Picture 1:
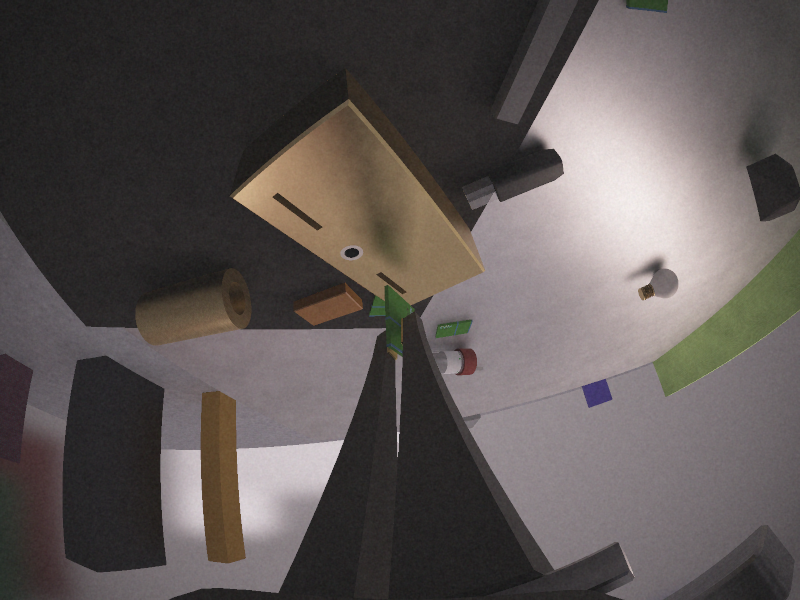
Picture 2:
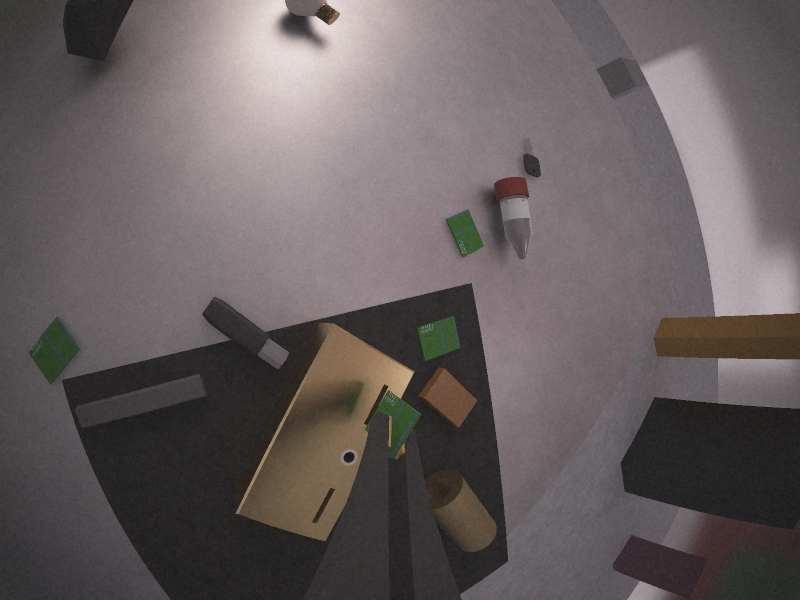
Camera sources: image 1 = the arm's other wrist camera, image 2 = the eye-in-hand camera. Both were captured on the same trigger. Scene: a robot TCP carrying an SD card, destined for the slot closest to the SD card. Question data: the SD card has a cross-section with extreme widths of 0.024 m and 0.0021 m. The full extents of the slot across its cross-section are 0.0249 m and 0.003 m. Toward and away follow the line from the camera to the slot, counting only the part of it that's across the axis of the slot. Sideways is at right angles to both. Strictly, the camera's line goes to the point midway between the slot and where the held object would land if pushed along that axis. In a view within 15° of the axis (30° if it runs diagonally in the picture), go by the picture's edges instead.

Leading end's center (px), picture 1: (400, 297)
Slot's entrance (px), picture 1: (392, 283)
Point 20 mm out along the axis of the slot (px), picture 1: (398, 317)
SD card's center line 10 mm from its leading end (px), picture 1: (401, 314)
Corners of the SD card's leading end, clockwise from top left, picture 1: (384, 286), (387, 284), (414, 308), (410, 309)
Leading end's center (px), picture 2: (377, 410)
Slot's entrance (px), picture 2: (376, 405)
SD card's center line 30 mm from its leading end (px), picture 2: (403, 434)
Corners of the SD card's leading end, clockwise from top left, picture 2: (387, 389), (391, 391), (367, 430), (364, 429)
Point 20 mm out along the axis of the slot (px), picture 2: (392, 414)
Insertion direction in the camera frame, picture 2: [-0.47, 0.05, 0.88]
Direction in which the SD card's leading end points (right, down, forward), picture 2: [-0.44, -0.08, 0.89]
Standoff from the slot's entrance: 11.2 mm
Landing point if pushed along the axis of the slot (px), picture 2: (369, 405)
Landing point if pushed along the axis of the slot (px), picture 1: (396, 279)
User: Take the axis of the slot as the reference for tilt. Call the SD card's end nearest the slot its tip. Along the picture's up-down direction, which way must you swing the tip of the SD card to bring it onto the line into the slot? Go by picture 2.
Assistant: Downward
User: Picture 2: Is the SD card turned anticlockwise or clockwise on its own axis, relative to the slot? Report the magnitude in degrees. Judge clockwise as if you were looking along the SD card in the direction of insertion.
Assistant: 0 degrees
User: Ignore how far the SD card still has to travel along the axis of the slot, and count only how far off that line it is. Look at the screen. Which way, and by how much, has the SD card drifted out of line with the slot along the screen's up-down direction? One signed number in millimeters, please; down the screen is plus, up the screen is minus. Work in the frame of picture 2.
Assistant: +2.1 mm
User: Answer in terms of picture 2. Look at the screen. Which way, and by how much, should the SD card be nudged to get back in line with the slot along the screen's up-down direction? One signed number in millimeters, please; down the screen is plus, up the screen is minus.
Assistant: -2.1 mm
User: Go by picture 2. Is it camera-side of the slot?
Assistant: Yes.
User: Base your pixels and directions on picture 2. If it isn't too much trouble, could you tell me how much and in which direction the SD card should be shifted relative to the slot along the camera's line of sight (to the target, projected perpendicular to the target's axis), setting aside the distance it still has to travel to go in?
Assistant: 3.6 mm away from the camera
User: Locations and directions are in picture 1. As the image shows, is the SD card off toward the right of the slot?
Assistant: Yes
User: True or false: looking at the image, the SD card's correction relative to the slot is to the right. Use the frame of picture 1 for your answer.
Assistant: False
